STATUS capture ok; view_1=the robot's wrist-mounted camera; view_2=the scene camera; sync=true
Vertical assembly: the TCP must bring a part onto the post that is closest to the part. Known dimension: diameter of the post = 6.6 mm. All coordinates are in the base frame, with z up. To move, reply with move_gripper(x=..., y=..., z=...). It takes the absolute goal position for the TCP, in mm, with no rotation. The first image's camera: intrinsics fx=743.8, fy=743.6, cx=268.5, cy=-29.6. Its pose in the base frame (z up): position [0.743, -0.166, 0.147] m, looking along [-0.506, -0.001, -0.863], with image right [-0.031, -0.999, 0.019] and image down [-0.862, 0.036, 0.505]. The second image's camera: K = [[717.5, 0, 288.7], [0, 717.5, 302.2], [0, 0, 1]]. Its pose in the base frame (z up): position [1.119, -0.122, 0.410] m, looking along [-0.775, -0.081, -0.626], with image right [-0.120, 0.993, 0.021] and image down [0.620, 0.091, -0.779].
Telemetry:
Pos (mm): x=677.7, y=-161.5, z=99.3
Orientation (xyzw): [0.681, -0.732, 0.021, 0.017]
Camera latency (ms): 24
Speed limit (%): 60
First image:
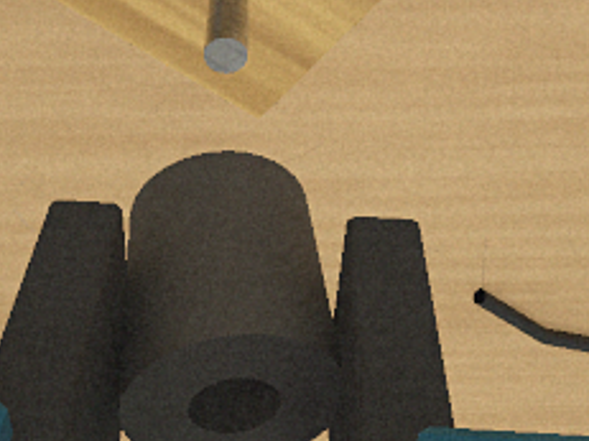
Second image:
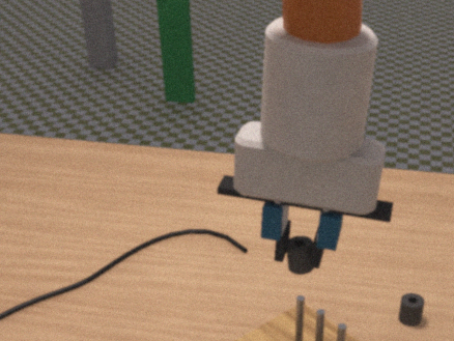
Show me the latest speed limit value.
60%

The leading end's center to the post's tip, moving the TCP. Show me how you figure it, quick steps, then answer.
Now at x=677.7, y=-161.5, z=99.3
Move by x=0.2, y=0.2, z=-30.0
x: 677.7 + 0.2 = 677.9
y: -161.5 + 0.2 = -161.3
z: 99.3 - 30.0 = 69.3
Answer: move_gripper(x=677.9, y=-161.3, z=69.3)

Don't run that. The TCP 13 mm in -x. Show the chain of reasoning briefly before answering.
Now at x=677.7, y=-161.5, z=99.3
Move by x=-13.0, y=0.0, z=0.0
x: 677.7 - 13.0 = 664.7
y: -161.5 + 0.0 = -161.5
z: 99.3 + 0.0 = 99.3
Answer: move_gripper(x=664.7, y=-161.5, z=99.3)
